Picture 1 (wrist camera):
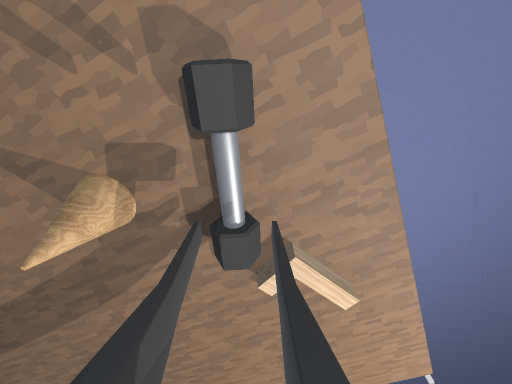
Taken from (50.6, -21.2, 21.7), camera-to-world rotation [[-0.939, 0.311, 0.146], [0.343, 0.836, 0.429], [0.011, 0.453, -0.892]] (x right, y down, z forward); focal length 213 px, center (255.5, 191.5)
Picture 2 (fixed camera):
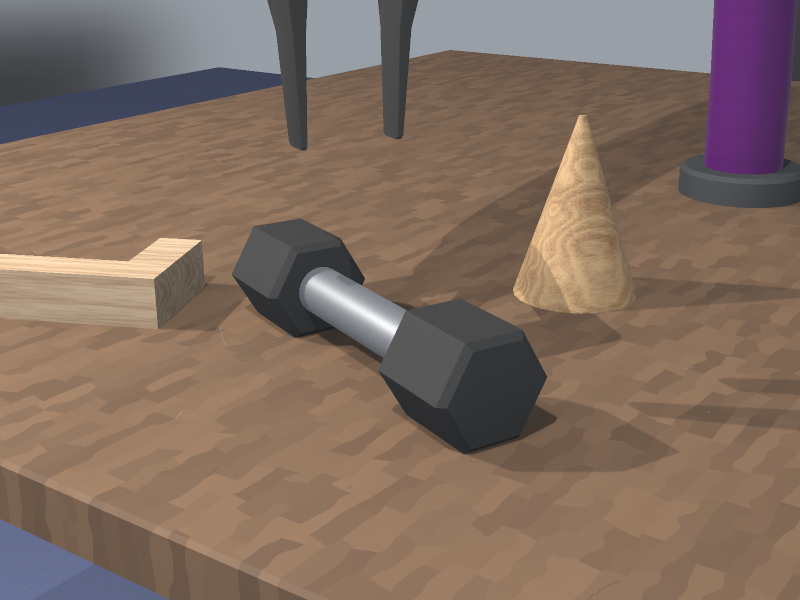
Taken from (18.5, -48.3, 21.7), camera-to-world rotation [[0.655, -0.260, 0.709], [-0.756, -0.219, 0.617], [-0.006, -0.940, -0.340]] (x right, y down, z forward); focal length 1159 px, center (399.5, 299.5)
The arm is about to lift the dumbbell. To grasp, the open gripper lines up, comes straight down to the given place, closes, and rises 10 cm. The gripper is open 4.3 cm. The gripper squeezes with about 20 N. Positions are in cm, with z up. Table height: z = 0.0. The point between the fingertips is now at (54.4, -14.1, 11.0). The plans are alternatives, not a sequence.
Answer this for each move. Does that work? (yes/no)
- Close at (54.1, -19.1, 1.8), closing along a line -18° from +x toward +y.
no
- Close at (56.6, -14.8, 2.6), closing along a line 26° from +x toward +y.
no
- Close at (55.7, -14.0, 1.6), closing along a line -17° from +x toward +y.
yes
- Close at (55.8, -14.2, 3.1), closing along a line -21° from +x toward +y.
no
